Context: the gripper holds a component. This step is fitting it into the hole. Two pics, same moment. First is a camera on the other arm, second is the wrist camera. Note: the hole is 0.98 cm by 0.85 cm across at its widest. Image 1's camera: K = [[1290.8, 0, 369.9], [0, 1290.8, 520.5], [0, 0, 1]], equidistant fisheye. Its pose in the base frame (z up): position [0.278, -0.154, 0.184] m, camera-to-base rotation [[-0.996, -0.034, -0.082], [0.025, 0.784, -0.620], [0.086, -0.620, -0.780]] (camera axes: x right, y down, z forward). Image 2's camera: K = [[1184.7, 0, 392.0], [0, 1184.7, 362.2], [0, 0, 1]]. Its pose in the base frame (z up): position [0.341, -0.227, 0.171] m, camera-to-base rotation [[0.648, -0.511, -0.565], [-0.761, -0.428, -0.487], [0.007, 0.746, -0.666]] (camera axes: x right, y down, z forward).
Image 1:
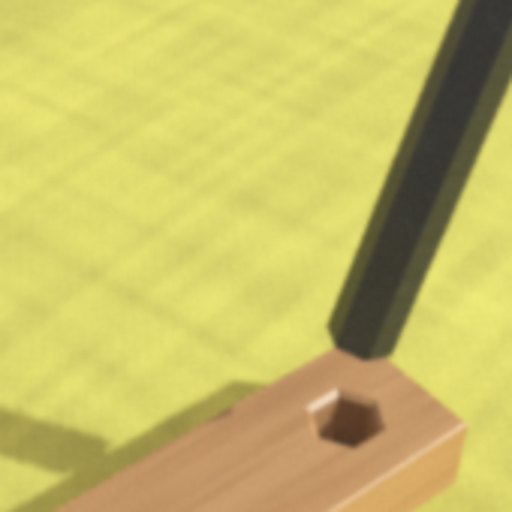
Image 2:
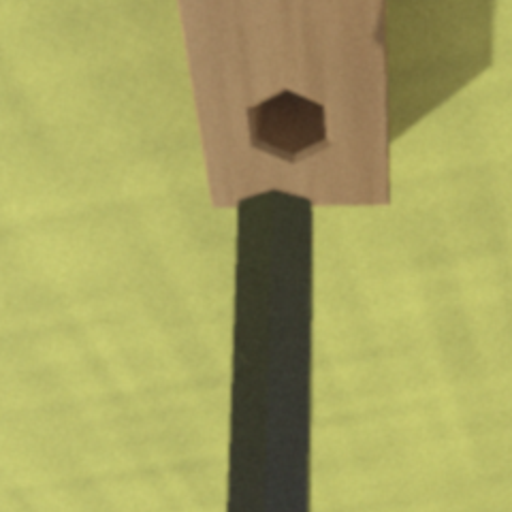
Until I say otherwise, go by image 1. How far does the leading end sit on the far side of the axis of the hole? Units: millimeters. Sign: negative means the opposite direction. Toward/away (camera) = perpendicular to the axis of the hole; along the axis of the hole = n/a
-0.6

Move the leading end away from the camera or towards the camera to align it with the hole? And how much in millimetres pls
0.6 mm away

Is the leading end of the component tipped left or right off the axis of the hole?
Left

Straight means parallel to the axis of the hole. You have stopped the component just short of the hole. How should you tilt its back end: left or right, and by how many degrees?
Left, 14°

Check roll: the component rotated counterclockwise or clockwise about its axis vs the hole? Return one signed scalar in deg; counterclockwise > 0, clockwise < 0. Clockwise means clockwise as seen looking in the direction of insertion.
-1

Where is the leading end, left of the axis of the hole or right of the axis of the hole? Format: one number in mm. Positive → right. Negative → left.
0.5

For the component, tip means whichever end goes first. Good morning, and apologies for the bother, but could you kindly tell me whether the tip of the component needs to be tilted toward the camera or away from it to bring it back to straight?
Away
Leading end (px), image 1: (357, 344)
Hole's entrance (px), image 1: (345, 418)
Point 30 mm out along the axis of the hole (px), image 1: (363, 249)
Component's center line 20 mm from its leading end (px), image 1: (413, 210)
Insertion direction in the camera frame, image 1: [-0.09, 0.62, 0.78]
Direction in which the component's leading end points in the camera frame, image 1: [-0.34, 0.76, 0.55]
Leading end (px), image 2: (276, 206)
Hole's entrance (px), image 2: (290, 126)
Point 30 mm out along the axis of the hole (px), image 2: (275, 304)
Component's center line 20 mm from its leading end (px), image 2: (272, 374)
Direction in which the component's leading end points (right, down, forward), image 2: [-0.01, -0.94, 0.35]
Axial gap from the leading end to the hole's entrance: 14.6 mm
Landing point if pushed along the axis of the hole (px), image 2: (283, 126)
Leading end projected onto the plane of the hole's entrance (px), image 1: (349, 421)

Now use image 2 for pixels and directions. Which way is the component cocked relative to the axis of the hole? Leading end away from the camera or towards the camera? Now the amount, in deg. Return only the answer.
21 deg towards
